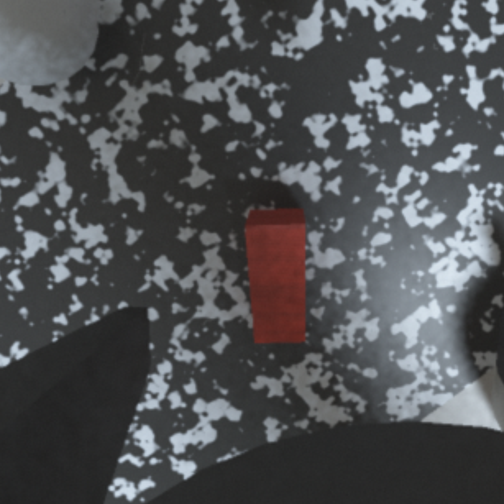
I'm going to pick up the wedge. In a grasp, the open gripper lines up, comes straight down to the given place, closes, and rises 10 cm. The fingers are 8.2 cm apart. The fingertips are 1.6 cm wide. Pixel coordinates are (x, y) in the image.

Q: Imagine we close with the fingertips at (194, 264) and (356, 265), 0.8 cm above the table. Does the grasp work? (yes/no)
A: yes
